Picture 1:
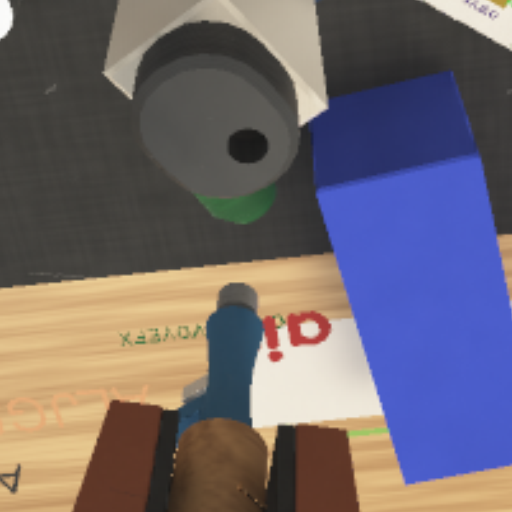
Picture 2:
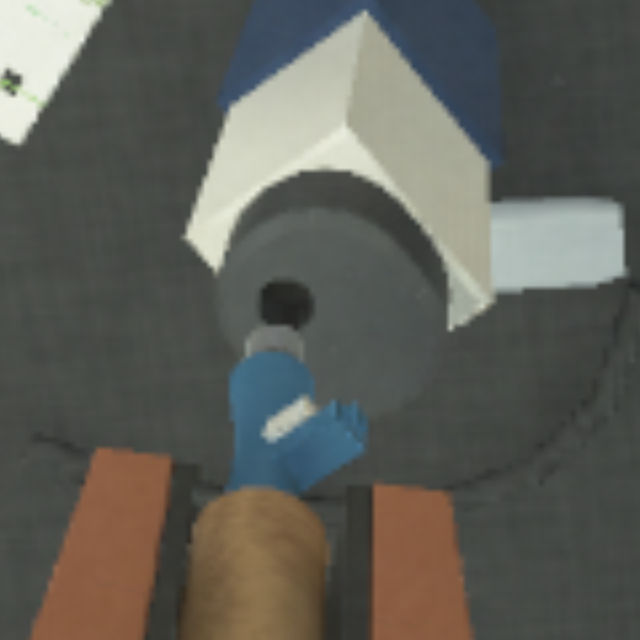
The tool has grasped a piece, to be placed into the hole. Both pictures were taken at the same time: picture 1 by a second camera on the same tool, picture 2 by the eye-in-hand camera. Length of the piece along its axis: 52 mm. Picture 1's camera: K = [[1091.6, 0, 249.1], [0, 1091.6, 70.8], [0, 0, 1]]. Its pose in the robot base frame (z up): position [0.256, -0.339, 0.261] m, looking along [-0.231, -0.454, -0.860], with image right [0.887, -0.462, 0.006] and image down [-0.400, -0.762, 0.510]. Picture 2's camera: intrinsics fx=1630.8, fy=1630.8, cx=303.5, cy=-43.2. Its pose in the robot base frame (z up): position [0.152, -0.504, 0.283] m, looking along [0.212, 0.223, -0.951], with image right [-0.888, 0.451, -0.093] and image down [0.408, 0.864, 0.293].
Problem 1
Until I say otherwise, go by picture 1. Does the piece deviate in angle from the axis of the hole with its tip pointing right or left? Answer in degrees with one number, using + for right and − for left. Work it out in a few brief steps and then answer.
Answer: Tip at (238, 297)
30 mm back along its center line: (221, 459)
If it were straight, that would be at (237, 466)
The difference has a component of 15.7 px left
At about 8.22 px/mm, that's 15.7 / 8.22 = 1.9 mm
Its back end leans asin(1.9 / 30) = 4° that way, so its tip points right
=> 4

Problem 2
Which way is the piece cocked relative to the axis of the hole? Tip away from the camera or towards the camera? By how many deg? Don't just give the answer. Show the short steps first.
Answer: If it were straight, the piece would be seen about 42° from end-on
It's seen about 40° from end-on
Its back end leans 42 - 40 = 2° towards the camera, so its tip points away from the camera
=> away, 2 degrees

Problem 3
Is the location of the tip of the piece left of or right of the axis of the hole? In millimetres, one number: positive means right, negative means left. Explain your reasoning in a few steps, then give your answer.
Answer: Tip at (238, 297), hole at (247, 146)
Gap along the axis ≈ 25.2 mm
Pushed straight in, it lands at (238, 192)
Its miss has a component of 9.2 px left
Scale that way ≈ 6.12 px/mm
Offset = 9.2 / 6.12 = 1.5 mm
=> -1.5

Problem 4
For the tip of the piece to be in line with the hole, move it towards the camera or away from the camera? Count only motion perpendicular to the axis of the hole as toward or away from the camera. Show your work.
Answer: Picture 1: tip at (238, 297), hole at (247, 146)
Picture 2: tip at (275, 348), hole at (285, 305)
Let g be the gap along the axis, d the offset away from picture 1's camera, and s the offset to the right in picture 1
s ≈ -1.5 mm
In picture 1 it looks 22.0 mm out along the axis: 0.57 g + 0.82 d + 0.01 s = 22.0
In picture 2 it looks 4.4 mm out along the axis: 0.5 g - 0.86 d + 0.15 s = 4.4
Solving: g = 25.2 mm, d = 9.3 mm
=> towards

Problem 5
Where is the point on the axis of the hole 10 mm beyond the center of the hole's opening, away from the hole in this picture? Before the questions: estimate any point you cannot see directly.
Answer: (247, 183)

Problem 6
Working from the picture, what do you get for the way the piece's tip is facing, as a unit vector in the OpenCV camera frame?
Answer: [0.06, -0.47, 0.88]

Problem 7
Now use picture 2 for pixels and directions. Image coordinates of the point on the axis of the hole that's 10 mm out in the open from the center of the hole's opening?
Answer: (276, 350)

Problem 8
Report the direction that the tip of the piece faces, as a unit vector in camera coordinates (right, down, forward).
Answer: [0.03, -0.33, 0.94]

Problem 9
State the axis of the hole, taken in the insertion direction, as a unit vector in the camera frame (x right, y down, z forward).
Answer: [0.09, -0.29, 0.95]

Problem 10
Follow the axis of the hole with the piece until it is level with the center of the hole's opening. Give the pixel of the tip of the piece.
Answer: (299, 233)

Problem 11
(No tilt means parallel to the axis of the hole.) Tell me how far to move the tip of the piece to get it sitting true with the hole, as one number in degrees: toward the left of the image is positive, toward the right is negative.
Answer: -4°

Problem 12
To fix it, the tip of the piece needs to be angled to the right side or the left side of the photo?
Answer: It needs to be angled to the right side.
